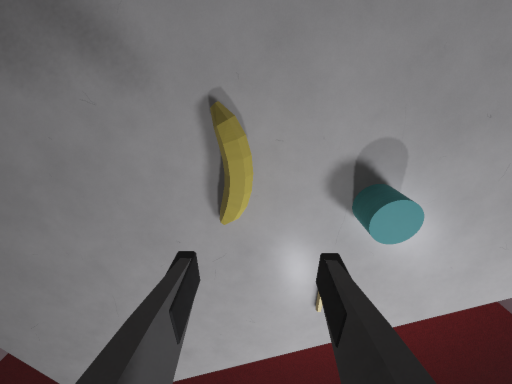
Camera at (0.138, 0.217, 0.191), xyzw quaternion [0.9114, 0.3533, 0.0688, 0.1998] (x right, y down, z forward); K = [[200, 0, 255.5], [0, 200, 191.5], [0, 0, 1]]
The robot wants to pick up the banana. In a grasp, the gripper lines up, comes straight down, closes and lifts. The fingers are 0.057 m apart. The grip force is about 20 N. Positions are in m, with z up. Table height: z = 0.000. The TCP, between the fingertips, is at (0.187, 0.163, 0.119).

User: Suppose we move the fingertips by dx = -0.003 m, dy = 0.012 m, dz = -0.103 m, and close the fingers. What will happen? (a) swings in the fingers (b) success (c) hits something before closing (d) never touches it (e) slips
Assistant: c

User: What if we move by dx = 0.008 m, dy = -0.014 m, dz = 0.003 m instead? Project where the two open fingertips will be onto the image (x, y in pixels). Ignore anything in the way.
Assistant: (192, 295) and (307, 296)

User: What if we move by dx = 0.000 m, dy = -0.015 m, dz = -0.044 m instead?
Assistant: (203, 231) and (284, 232)

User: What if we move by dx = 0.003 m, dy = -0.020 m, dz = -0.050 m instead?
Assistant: (205, 233) and (282, 233)

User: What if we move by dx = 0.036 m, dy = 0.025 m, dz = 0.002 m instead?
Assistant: (290, 280) and (410, 281)

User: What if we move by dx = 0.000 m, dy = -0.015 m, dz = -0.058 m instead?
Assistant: (208, 220) and (282, 221)

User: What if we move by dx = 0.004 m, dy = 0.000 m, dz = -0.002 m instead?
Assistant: (206, 268) and (322, 269)
